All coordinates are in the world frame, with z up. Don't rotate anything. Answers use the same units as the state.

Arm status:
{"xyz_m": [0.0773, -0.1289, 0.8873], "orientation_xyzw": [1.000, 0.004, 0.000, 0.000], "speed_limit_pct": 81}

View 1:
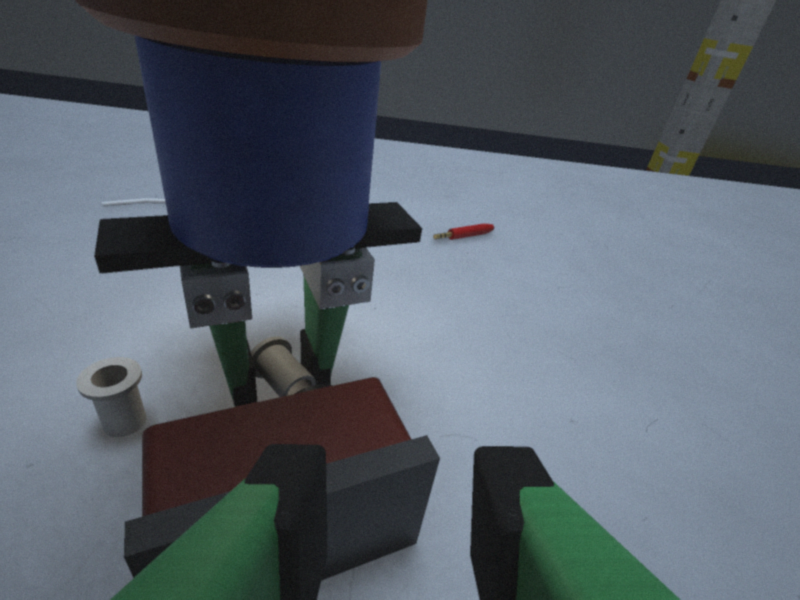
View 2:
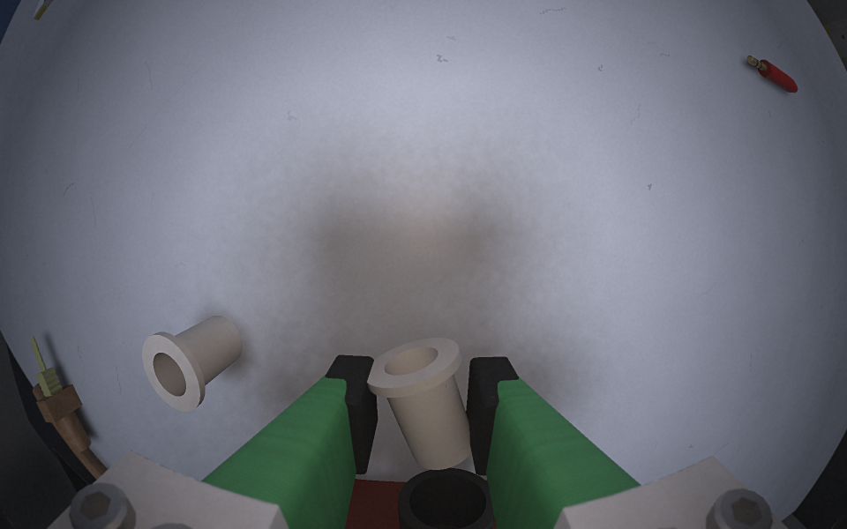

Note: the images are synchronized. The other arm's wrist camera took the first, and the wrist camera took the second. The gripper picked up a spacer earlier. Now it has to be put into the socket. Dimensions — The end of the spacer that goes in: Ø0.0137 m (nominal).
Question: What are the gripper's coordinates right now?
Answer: [0.0773, -0.1289, 0.8873]
